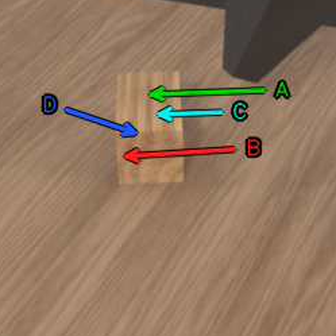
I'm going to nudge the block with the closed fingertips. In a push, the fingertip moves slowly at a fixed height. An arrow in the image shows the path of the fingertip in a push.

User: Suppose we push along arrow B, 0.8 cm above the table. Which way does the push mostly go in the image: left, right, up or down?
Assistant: left

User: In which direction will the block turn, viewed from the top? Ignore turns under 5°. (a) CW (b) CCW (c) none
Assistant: a
